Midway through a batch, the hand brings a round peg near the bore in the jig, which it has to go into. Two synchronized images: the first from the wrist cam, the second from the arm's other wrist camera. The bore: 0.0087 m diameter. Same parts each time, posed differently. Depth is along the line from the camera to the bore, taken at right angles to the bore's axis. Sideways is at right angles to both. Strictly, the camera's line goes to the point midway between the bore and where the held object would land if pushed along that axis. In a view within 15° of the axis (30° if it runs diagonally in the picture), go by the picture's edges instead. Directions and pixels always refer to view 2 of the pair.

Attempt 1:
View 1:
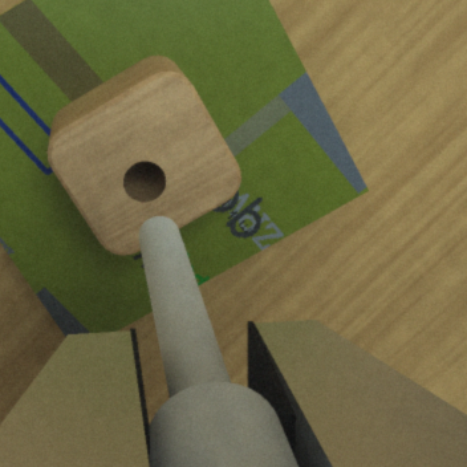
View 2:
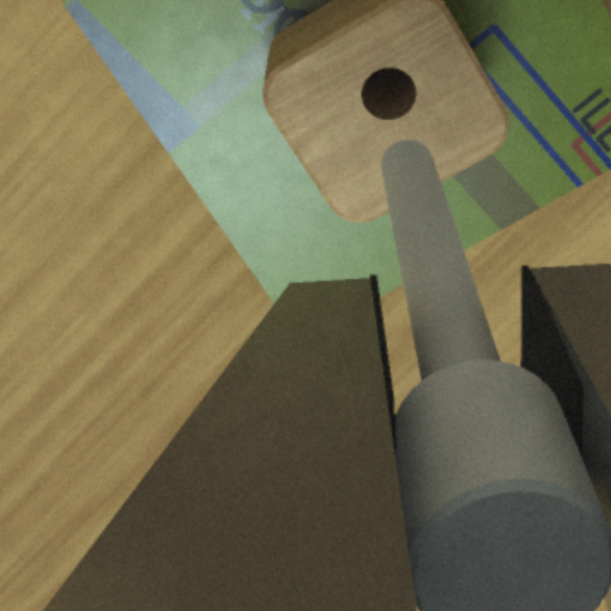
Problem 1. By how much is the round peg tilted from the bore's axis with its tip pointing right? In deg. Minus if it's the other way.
0
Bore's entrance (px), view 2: (388, 93)
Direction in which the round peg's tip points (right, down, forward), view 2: [-0.04, -0.28, 0.96]

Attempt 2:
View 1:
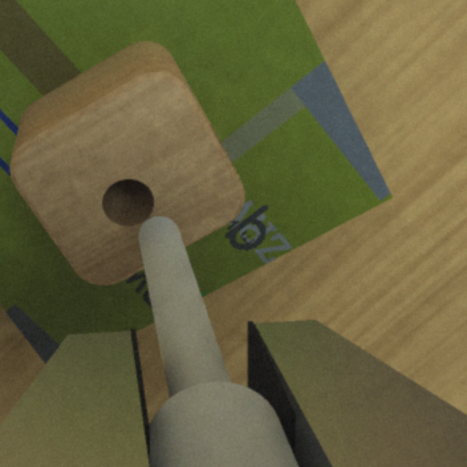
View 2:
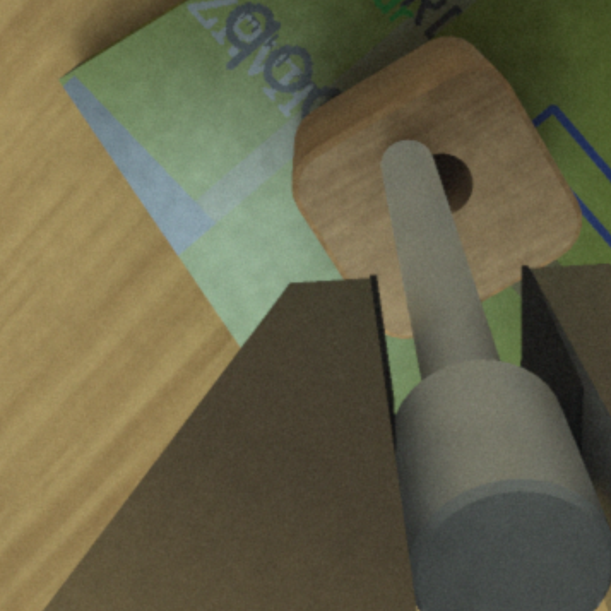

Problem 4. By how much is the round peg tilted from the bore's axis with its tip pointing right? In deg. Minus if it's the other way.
2
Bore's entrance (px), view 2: (440, 184)
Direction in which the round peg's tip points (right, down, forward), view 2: [-0.04, -0.28, 0.96]

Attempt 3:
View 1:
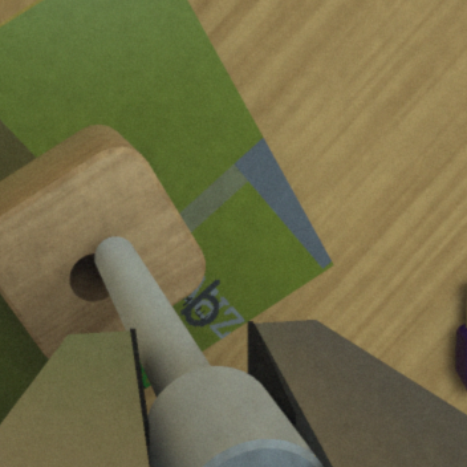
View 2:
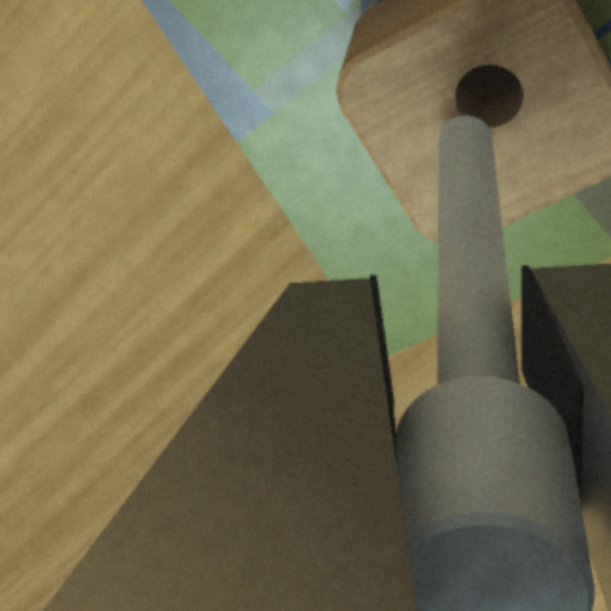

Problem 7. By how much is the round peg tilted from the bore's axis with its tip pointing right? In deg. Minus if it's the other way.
0
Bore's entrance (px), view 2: (489, 96)
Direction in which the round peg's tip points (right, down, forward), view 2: [0.09, -0.36, 0.93]

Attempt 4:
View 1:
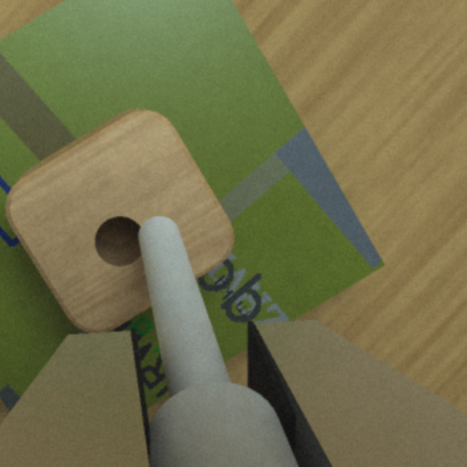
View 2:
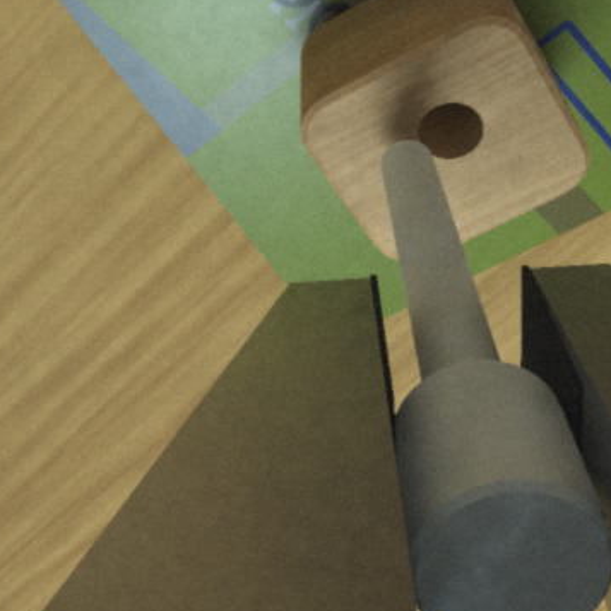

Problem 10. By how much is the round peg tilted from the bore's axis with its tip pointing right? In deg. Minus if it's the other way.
-2
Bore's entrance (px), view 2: (451, 131)
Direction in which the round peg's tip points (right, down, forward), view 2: [-0.04, -0.28, 0.96]
